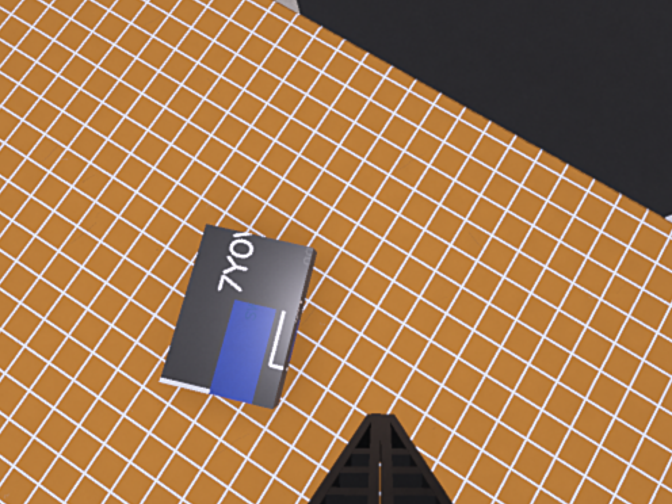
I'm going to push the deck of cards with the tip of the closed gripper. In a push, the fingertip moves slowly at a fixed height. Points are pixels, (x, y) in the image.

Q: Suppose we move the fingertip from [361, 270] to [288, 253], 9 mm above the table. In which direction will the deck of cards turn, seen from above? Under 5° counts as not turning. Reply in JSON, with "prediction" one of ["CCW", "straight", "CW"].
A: {"prediction": "CCW"}
